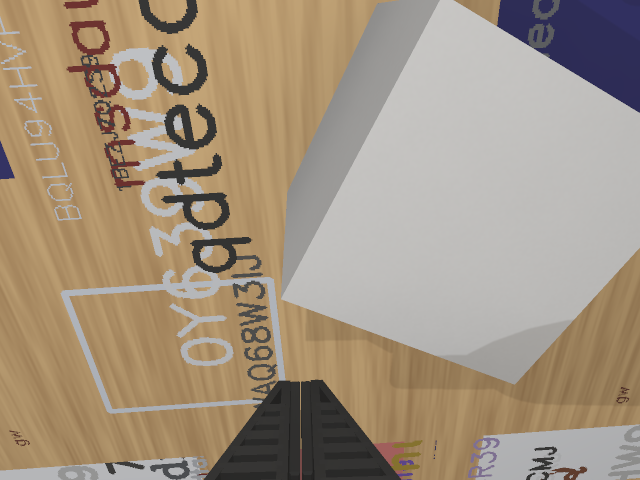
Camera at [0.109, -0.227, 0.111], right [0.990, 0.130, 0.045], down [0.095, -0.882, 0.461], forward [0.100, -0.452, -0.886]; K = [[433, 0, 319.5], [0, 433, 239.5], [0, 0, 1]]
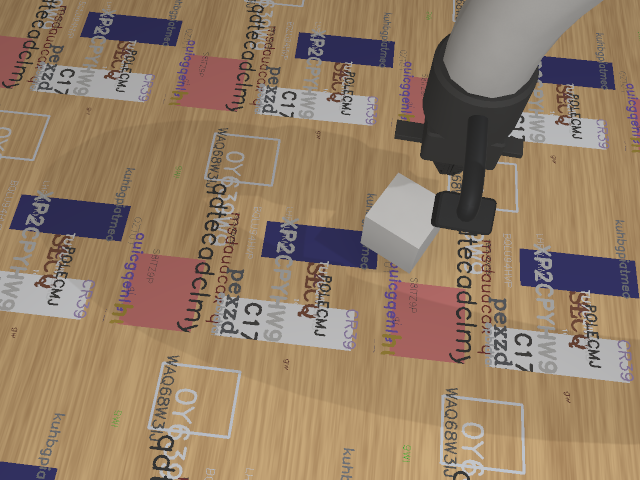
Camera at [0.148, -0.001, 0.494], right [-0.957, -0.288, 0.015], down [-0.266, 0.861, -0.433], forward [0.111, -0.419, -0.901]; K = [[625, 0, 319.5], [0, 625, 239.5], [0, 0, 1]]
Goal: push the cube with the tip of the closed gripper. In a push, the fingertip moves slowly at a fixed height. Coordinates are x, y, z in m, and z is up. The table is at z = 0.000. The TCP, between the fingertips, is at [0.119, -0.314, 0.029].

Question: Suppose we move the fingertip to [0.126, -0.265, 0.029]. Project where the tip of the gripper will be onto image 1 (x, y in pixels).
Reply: [359, 225]

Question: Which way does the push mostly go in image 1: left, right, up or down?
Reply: up

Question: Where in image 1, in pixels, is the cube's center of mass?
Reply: [441, 180]

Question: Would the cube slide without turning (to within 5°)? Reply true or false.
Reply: false

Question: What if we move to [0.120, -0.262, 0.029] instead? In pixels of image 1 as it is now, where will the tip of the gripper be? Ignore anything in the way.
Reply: [330, 208]

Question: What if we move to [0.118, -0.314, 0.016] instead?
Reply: [297, 354]

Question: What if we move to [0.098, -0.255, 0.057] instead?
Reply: [194, 227]
